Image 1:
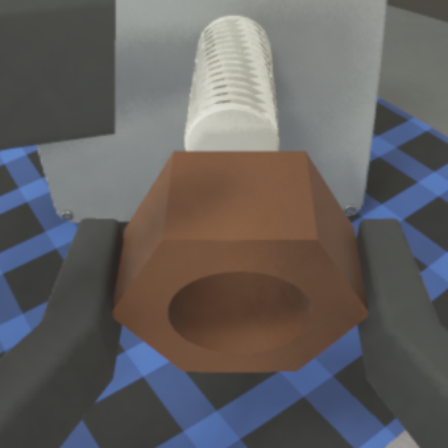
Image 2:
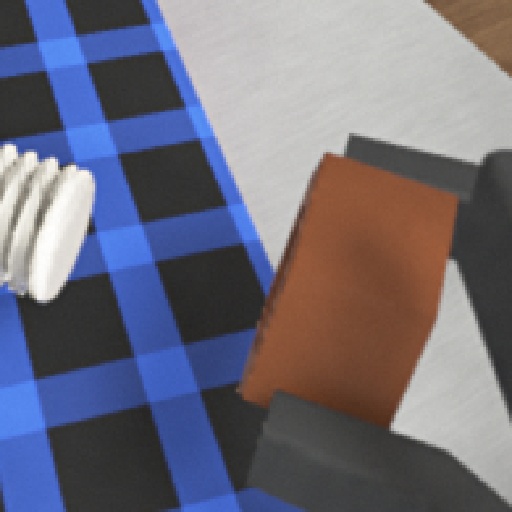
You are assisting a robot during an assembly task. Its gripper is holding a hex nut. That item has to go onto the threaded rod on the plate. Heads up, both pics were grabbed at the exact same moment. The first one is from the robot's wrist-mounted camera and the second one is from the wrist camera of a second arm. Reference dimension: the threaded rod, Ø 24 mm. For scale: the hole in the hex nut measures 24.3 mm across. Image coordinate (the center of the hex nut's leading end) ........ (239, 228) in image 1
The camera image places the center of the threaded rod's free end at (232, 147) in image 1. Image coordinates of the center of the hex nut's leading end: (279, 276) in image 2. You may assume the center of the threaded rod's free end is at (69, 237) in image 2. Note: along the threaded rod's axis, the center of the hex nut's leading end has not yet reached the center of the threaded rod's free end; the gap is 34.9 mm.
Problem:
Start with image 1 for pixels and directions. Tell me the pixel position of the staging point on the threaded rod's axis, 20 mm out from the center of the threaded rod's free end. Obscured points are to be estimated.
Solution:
(231, 200)
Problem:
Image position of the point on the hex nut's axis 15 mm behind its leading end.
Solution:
(239, 291)
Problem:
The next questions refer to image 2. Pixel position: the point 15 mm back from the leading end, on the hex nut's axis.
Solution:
(371, 310)
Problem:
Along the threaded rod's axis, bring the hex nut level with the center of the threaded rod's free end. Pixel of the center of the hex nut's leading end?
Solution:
(74, 208)
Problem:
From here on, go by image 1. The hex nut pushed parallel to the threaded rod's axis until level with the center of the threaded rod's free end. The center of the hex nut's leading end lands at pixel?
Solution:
(239, 127)
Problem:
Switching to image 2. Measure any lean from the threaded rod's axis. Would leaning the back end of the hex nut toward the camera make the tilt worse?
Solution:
No
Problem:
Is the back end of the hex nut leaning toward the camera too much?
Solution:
No
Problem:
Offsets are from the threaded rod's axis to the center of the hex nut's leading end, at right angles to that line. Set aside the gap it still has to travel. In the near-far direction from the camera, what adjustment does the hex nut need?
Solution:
Move it farther from the camera.
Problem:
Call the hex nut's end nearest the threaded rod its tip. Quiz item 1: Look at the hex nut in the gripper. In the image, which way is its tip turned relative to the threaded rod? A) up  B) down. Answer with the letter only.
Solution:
A
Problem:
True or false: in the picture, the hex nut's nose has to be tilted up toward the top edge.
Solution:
False
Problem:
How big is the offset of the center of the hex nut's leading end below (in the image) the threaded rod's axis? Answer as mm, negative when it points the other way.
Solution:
-4.8
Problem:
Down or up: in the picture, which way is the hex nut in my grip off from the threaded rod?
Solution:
up
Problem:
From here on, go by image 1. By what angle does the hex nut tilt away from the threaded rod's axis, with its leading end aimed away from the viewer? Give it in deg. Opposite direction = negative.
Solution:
-3
